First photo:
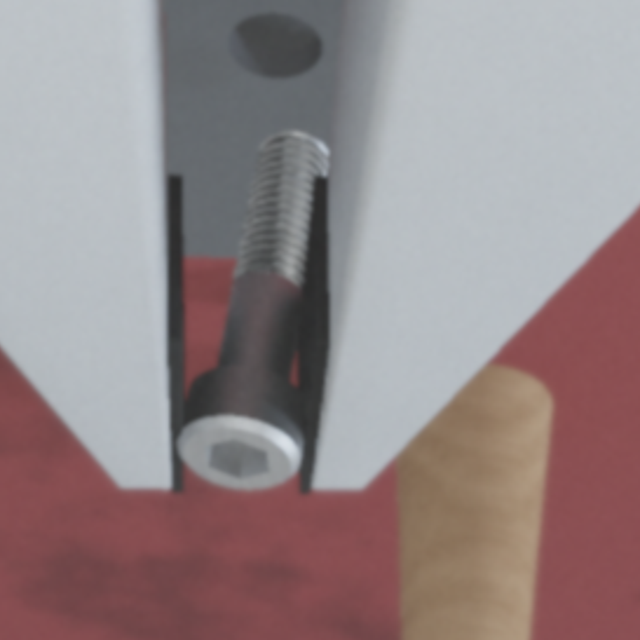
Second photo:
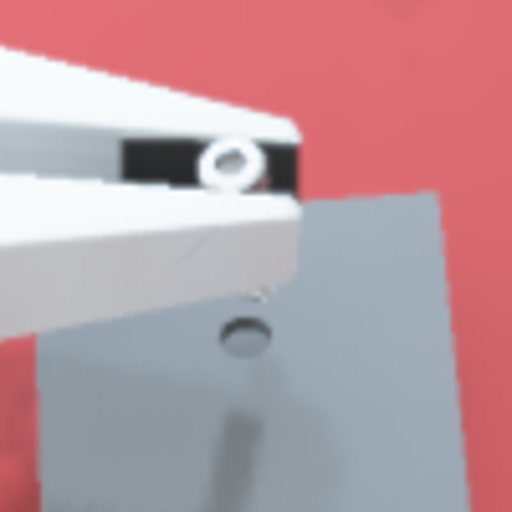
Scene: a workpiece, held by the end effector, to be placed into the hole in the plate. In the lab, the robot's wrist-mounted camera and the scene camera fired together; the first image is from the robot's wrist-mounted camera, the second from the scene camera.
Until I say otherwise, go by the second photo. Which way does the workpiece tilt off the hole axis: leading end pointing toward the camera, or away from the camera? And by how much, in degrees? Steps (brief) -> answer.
If it were straight, the workpiece would be seen about 40° from end-on
It's seen about 36° from end-on
Its tail end leans 40 - 36 = 4° toward the camera, so its leading end points away from the camera
Answer: away, 4°
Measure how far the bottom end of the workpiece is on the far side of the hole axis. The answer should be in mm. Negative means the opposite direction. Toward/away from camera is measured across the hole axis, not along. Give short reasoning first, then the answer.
The second photo: leading end at (256, 285), hole at (245, 337)
The first photo: leading end at (294, 154), hole at (275, 46)
Let g be the gap along the axis, d the offset away from the second photo's camera, and s the offset to the right in the second photo
s ≈ 1.9 mm
In the second photo it looks 6.2 mm out along the axis: 0.63 g + 0.78 d = 6.2
In the first photo it looks 2.0 mm across the axis (right is positive): 1.0 d + 0.09 s = 2.0
Solving: g = 7.6 mm, d = 1.8 mm
Answer: 1.8
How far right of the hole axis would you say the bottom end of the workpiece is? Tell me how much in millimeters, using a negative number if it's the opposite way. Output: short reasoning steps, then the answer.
Leading end at (256, 285), hole at (245, 337)
Gap along the axis ≈ 7.6 mm
Pushed straight in, it lands at (259, 325)
Its miss has a component of 15.1 px right
Scale that way ≈ 8.13 px/mm
Offset = 15.1 / 8.13 = 1.9 mm
Answer: 1.9
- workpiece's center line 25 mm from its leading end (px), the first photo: (237, 457)
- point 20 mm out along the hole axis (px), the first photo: (253, 290)
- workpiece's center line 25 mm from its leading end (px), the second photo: (230, 163)
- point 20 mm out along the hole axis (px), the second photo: (237, 232)
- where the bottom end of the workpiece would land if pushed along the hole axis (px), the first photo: (301, 65)
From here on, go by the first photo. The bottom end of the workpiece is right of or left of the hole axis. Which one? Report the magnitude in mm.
right, 2.0 mm
